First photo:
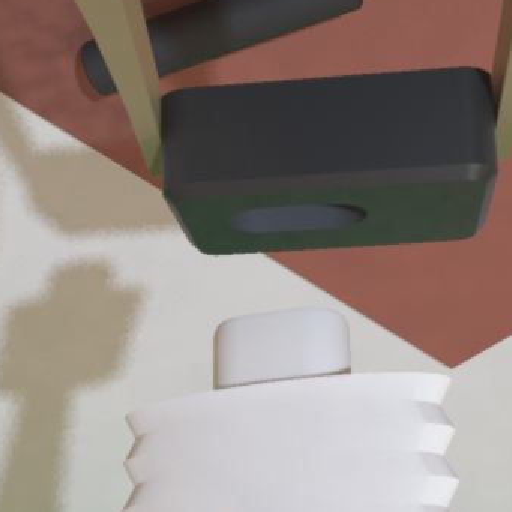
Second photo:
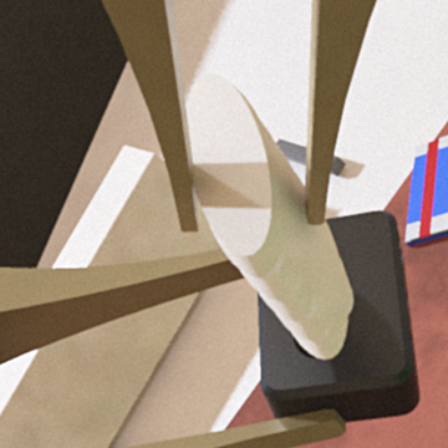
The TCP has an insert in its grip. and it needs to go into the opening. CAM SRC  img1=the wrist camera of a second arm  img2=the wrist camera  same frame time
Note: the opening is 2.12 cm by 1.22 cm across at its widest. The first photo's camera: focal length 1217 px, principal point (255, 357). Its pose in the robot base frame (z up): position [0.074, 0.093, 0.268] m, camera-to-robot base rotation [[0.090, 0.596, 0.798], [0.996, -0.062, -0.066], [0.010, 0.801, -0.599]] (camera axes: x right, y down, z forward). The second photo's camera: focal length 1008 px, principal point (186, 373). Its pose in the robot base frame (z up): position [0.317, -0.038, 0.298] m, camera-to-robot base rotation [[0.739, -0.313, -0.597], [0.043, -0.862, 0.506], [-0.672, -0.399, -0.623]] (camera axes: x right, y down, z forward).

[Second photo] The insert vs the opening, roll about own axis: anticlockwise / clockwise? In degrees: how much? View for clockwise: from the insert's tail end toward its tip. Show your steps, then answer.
Across its tip, its midline runs from (298, 301) to (346, 278)
Matched to the opening, that would run from (297, 296) to (347, 282)
So it's rolled about 12° anticlockwise
Answer: Anticlockwise, 12 deg

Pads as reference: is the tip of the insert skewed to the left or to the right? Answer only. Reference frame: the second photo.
Right

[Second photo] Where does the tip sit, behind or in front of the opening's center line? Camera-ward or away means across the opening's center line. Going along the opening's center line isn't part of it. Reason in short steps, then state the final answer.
The second photo: tip at (322, 289), opening at (319, 318)
The first photo: tip at (280, 326), opening at (297, 218)
Let g be the gap along the axis, d the offset away from the second photo's camera, and s the offset to the right in the second photo
s ≈ 2.5 mm
In the second photo it looks 5.4 mm out along the axis: 0.56 g + 0.83 d - 0.01 s = 5.4
In the first photo it looks 16.0 mm out along the axis: 0.95 g - 0.08 d + 0.29 s = 16.0
Solving: g = 15.7 mm, d = -4.1 mm
Answer: In front

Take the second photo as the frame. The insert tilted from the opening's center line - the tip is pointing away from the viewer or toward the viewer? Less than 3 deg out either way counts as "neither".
neither

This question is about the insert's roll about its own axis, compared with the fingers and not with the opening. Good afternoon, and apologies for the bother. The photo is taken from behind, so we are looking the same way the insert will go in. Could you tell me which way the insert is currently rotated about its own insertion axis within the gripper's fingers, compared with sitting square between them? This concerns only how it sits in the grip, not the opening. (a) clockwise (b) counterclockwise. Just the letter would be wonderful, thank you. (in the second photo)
b
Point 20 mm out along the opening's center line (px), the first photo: (303, 348)
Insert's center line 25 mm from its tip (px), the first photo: (284, 485)
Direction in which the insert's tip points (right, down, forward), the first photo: [-0.01, -0.92, 0.39]
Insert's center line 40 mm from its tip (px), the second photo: (239, 176)
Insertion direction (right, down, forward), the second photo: [0.28, 0.48, 0.83]
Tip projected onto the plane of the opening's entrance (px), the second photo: (334, 328)
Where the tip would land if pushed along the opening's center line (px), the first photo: (276, 226)
